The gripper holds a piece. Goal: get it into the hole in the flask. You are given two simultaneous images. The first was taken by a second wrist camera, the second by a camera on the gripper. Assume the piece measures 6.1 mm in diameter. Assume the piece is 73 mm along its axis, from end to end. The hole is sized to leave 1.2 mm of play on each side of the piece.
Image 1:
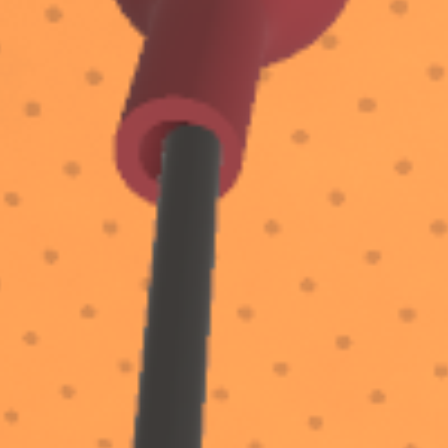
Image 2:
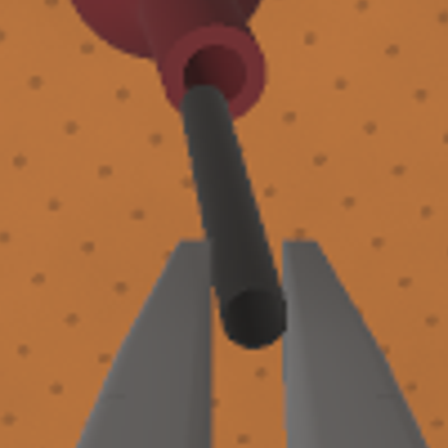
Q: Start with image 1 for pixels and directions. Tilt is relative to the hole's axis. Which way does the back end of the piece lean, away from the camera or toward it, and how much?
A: Away from the camera, 6 degrees.

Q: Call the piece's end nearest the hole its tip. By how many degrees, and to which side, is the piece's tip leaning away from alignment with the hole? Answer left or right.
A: 5 degrees, left

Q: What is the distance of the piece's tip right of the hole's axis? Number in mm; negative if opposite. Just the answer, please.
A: 1.4

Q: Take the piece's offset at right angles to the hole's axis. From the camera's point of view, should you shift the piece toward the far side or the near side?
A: The far side

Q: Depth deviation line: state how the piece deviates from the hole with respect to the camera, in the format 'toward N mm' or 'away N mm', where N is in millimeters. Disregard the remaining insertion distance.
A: toward 3.3 mm
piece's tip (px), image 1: (192, 148)
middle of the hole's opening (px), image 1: (177, 154)
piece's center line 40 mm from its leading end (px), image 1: (170, 413)
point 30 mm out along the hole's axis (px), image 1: (137, 311)
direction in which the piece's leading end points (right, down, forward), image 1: [0.07, -0.66, 0.75]
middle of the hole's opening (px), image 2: (214, 75)
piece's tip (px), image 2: (203, 107)
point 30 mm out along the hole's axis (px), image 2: (251, 165)
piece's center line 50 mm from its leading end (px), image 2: (234, 233)
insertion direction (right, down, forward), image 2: [-0.15, -0.34, 0.93]
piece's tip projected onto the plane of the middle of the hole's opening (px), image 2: (200, 97)
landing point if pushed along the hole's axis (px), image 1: (196, 131)
